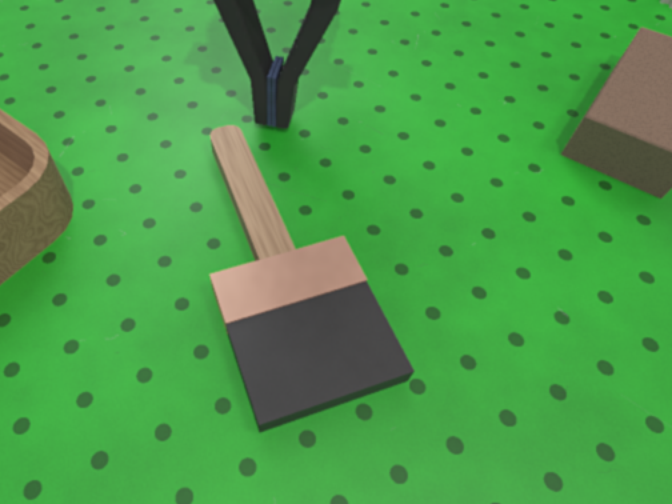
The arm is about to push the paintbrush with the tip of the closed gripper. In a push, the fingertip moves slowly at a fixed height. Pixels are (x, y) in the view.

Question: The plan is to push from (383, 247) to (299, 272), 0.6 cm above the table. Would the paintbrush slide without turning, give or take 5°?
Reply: Yes
